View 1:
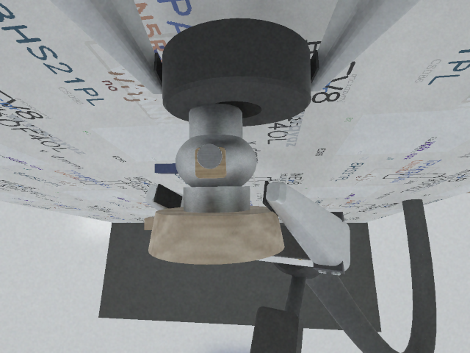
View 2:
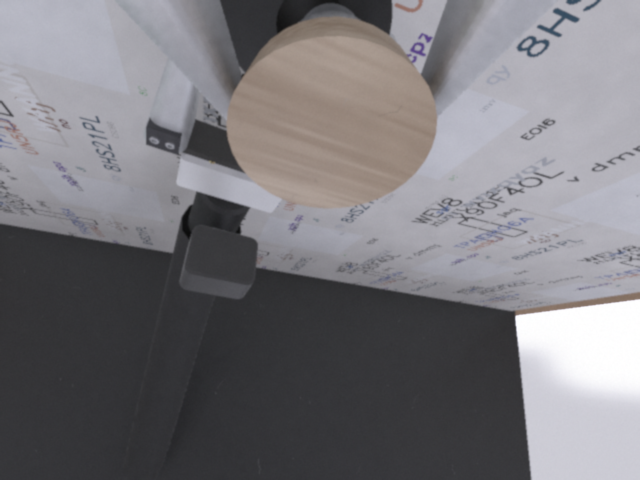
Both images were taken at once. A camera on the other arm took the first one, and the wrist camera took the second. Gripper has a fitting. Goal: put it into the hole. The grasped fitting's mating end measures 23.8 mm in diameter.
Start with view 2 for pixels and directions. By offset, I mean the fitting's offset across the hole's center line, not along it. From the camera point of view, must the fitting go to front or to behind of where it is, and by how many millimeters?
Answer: To front, 3.1 mm

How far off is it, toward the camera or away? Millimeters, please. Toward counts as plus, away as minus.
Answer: -3.1 mm

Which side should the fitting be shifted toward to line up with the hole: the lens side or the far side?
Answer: the lens side

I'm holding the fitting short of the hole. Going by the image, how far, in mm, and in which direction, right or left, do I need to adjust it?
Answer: 6.9 mm, left

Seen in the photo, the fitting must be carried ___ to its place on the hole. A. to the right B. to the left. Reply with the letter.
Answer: B

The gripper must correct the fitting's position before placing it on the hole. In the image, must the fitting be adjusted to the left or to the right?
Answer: To the left
